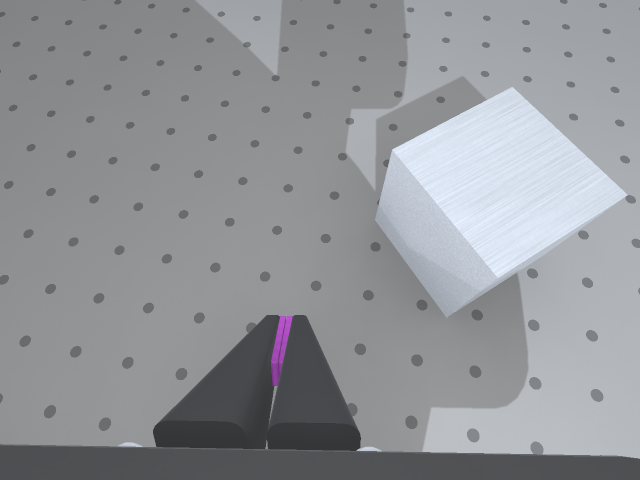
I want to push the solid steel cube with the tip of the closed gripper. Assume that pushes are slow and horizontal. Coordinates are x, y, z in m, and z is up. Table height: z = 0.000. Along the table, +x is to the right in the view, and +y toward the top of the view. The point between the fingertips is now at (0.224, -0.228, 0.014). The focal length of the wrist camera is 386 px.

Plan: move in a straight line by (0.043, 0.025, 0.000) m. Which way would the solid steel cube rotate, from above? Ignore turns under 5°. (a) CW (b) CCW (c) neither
c

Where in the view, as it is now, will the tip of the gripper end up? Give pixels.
(437, 241)

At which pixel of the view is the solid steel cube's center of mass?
(477, 209)

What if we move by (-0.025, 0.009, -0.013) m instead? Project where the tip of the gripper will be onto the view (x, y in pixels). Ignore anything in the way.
(210, 306)

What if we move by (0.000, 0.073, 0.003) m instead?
(293, 104)
